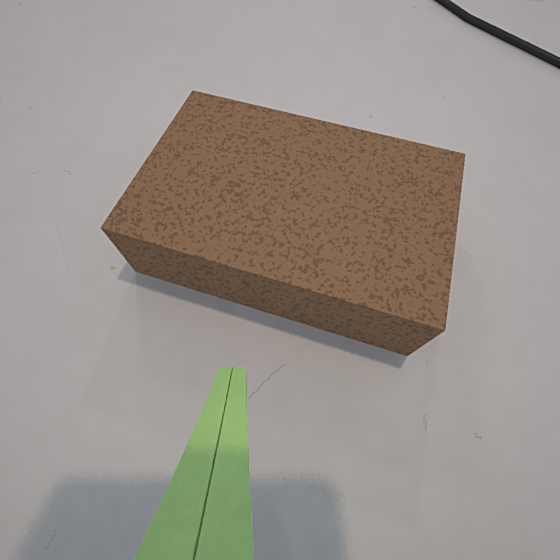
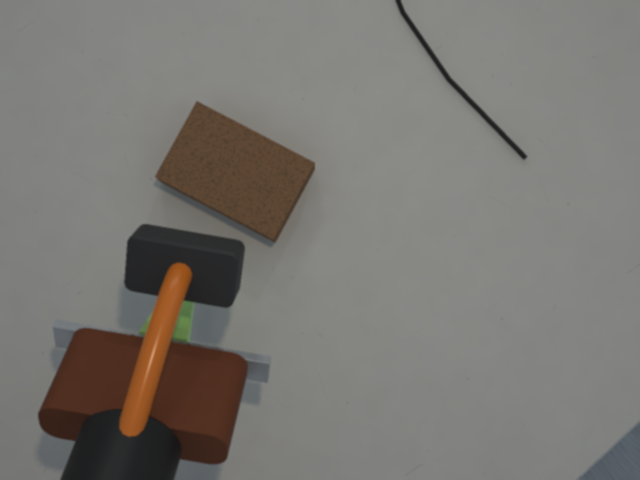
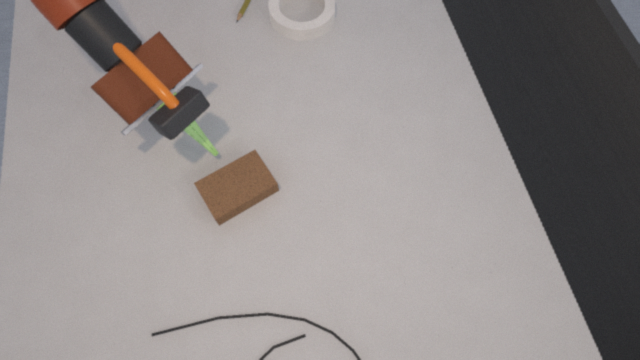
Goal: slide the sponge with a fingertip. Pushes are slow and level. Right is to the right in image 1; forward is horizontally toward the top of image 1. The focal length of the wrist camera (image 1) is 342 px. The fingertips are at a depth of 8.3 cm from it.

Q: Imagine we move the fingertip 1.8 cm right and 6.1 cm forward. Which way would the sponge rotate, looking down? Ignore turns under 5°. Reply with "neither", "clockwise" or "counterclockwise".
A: neither

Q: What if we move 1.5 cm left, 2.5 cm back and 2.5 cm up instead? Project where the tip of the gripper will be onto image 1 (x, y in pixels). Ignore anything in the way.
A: [104, 519]

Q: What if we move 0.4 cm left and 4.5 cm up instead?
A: [161, 309]

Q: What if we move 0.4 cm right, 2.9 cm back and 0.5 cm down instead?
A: [248, 515]
